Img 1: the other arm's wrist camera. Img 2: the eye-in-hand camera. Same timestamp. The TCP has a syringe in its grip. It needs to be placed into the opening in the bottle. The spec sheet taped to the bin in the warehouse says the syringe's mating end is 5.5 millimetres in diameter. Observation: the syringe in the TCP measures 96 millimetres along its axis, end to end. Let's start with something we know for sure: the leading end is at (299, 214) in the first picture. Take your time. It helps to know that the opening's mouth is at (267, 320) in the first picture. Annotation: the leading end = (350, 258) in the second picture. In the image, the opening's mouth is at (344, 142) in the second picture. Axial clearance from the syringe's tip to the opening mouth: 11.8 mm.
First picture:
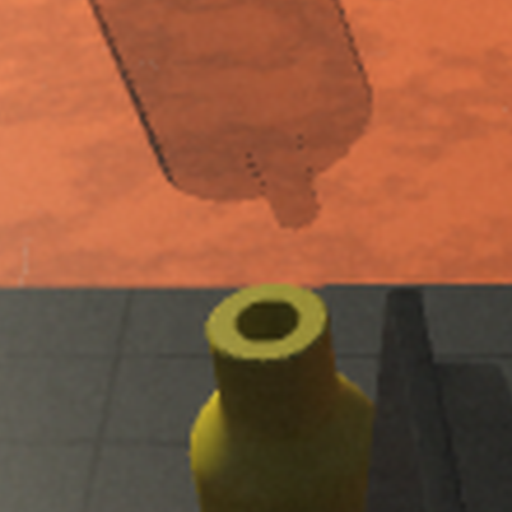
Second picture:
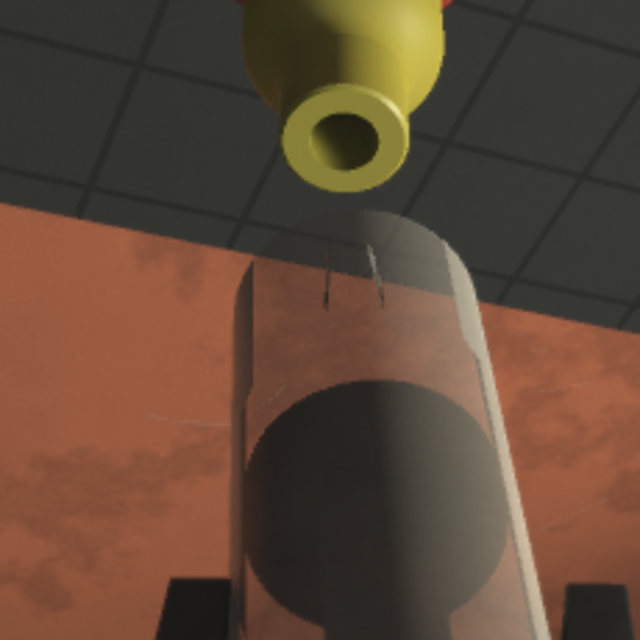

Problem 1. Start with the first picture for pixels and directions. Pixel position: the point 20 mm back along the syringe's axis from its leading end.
(238, 59)

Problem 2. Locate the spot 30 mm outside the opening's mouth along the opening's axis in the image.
(229, 83)

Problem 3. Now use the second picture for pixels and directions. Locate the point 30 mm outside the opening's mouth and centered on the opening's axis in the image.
(346, 344)

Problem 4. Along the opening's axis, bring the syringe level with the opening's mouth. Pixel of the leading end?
(349, 184)

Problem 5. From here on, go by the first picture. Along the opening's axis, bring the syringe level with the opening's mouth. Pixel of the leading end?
(311, 303)

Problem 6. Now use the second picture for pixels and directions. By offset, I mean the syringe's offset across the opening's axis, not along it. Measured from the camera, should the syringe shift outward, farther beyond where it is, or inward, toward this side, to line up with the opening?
Inward

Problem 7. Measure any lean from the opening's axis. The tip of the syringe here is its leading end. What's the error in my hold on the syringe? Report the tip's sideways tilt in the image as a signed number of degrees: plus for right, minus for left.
-2°

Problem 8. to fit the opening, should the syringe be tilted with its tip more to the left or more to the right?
right

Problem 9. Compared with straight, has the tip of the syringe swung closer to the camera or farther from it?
farther

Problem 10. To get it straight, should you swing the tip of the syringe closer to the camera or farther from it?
closer

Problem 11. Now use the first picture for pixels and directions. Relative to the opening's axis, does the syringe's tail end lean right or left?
left

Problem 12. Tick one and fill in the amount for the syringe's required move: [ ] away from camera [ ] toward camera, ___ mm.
Toward camera, 1.8 mm
